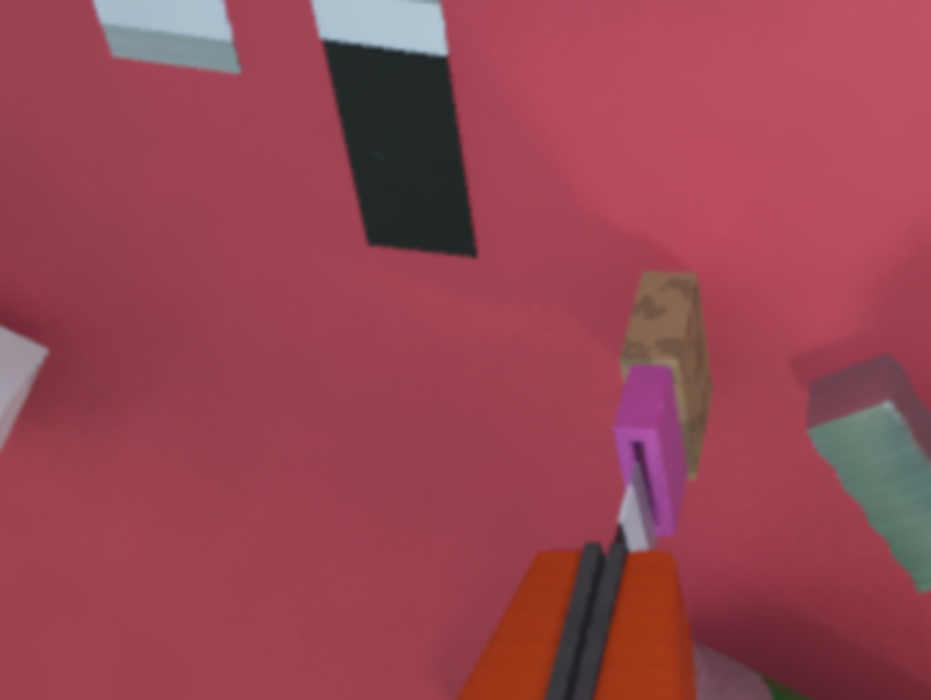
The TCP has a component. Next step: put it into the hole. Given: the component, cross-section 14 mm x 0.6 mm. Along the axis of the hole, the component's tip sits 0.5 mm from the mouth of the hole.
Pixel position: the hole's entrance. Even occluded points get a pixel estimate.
(645,486)
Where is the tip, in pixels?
(646,503)
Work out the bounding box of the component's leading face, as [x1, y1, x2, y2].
[634, 462, 657, 540]
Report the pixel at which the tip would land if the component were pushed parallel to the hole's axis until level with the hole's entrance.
(647,500)
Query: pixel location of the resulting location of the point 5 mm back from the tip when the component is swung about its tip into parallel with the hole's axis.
(640,531)
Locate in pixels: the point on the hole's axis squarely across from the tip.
(644,489)
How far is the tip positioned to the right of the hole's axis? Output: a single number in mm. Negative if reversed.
0.6
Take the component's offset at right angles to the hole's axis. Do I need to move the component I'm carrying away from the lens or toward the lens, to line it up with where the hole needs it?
I need to move it toward the lens.
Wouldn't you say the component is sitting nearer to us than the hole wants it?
No
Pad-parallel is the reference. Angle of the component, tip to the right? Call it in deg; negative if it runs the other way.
2
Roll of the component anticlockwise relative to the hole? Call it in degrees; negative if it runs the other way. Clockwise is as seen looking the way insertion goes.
2
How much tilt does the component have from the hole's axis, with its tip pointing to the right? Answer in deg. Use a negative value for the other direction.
2
